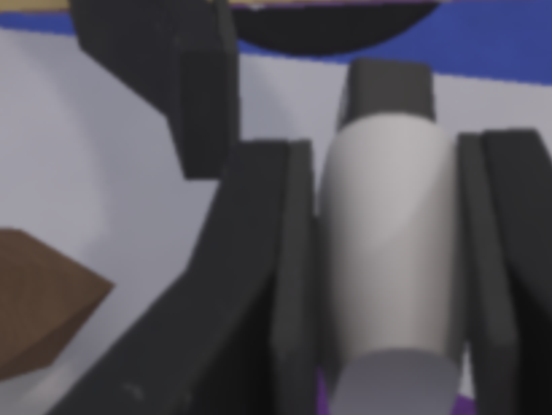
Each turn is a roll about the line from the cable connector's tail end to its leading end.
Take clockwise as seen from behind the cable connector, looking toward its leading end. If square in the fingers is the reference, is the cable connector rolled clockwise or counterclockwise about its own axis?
Clockwise
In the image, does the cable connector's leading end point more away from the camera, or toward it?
Away
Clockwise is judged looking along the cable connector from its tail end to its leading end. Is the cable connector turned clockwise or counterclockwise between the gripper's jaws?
Clockwise
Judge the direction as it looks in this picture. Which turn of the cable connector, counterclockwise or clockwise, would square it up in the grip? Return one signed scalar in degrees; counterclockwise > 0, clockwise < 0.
12
